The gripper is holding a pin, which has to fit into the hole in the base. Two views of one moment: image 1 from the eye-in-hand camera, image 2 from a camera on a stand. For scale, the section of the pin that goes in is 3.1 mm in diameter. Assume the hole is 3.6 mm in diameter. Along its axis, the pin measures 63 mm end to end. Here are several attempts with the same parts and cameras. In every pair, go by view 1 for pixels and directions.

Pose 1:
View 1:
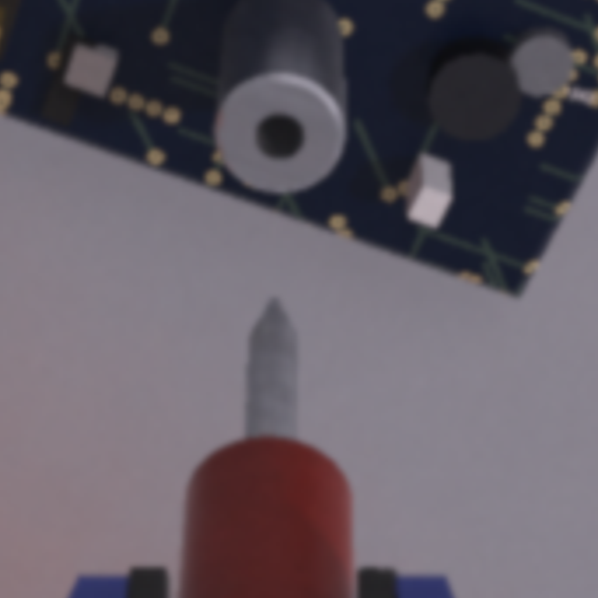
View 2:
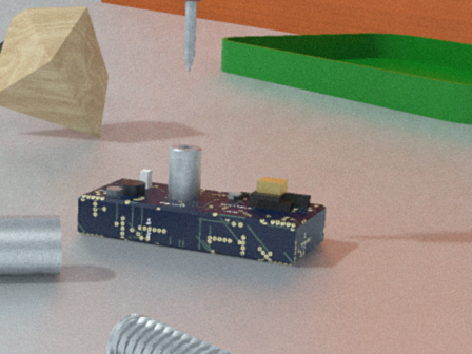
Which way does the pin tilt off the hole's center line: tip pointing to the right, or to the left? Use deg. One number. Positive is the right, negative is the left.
0
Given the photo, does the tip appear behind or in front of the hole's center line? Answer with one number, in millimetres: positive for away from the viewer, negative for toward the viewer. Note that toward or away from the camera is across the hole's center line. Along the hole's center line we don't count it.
0
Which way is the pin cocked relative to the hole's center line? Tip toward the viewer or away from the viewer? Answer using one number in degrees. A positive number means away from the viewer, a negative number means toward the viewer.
0

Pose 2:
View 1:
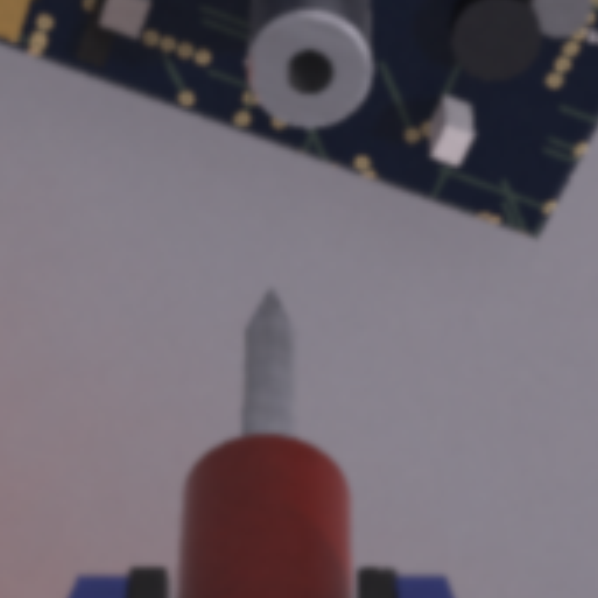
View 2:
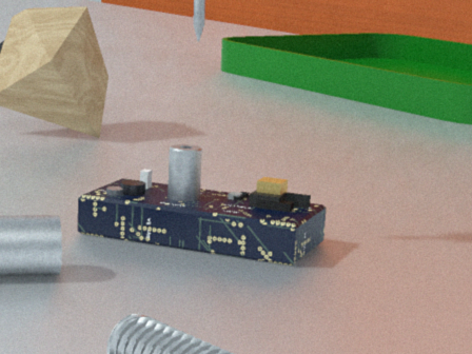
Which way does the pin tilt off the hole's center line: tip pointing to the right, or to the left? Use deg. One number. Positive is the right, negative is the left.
0
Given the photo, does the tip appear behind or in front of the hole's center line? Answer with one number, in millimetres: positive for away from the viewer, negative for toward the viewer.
0
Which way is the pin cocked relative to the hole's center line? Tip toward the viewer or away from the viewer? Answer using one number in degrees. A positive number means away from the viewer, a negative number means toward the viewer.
-1
